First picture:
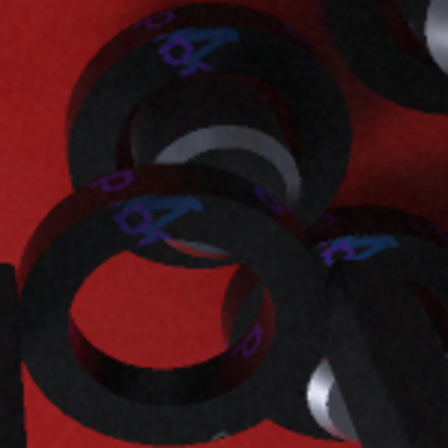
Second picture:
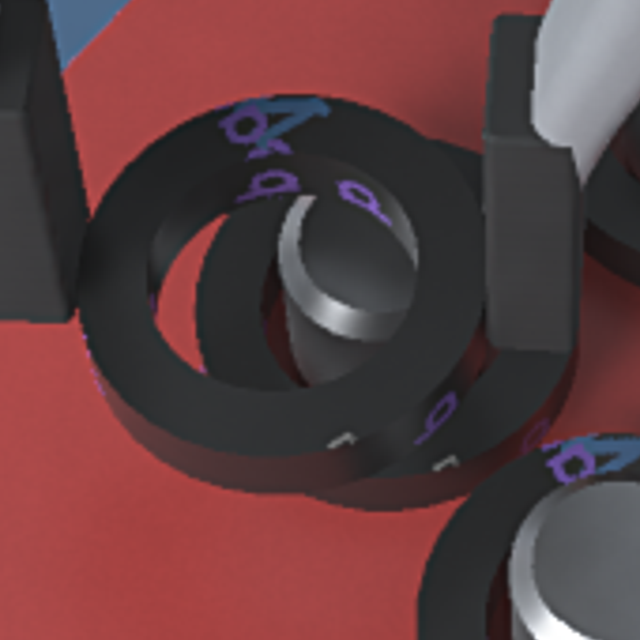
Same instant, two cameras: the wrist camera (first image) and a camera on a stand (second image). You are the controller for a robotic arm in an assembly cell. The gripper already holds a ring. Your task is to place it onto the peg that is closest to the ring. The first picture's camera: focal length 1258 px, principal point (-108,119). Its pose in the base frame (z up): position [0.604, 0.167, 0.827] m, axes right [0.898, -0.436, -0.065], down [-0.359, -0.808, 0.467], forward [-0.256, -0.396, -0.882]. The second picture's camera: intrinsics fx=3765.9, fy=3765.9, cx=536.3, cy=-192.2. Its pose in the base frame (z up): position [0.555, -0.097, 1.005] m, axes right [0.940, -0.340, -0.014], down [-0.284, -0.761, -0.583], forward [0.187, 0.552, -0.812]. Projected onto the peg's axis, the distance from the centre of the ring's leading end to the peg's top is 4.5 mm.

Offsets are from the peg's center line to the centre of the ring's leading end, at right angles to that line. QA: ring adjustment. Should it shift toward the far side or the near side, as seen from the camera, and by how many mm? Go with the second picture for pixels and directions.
Far side, 9.0 mm

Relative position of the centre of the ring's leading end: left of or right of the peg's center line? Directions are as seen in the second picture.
Left

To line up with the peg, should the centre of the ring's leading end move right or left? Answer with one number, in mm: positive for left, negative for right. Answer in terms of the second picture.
-9.4
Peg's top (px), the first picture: (223,201)
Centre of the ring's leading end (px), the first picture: (164,290)
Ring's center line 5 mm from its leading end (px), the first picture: (168,313)
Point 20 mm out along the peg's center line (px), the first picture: (253,293)
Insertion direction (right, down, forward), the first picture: [0.06, -0.47, 0.88]
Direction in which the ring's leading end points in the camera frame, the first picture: [0.09, -0.45, 0.89]
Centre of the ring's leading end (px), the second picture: (290,311)
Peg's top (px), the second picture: (381,238)
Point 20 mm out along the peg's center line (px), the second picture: (370,131)
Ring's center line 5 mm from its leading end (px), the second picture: (285,284)
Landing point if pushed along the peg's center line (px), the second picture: (293,333)
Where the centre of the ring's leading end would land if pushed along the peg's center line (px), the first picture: (160,270)
